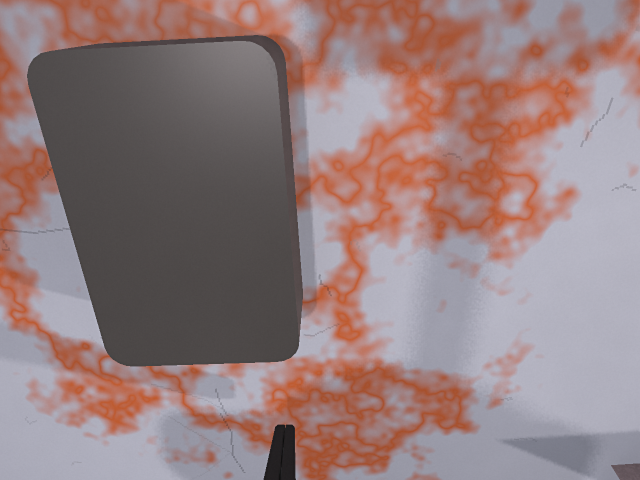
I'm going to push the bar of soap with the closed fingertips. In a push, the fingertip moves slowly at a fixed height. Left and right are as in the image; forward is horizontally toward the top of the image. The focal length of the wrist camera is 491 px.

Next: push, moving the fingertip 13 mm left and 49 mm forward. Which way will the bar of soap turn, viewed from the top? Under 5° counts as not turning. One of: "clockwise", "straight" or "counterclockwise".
straight

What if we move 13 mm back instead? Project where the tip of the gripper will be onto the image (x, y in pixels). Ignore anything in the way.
(286, 461)

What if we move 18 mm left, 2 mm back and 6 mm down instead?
(233, 424)

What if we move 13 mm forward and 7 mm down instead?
(285, 385)

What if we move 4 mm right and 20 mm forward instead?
(297, 385)
